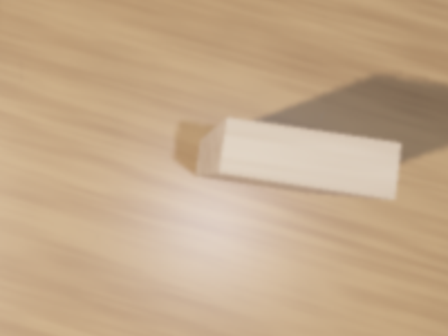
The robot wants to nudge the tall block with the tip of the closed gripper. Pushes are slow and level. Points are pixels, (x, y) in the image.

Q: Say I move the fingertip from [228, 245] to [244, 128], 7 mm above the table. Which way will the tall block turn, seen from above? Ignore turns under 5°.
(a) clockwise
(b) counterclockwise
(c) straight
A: a
